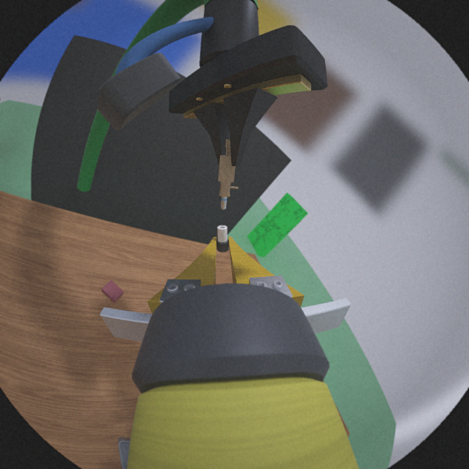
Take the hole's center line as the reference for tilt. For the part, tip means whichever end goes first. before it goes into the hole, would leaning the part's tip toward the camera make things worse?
no
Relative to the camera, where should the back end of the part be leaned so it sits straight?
Away from the camera
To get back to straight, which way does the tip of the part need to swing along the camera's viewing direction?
Toward the camera
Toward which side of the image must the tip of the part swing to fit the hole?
Right
